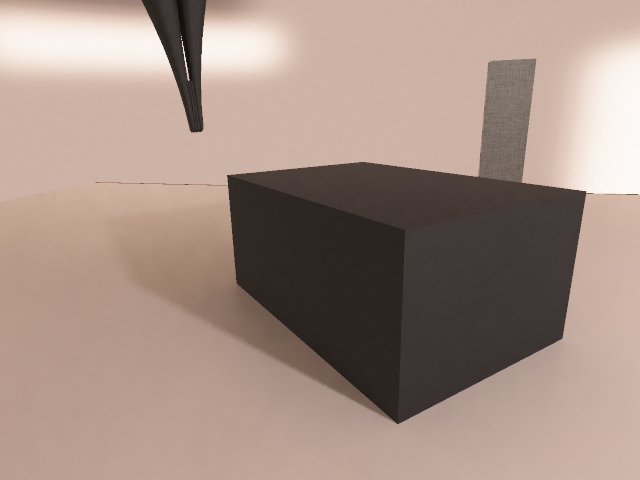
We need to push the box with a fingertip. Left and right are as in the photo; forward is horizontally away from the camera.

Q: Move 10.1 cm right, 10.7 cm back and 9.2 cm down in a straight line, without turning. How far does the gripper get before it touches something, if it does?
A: About 5.8 cm
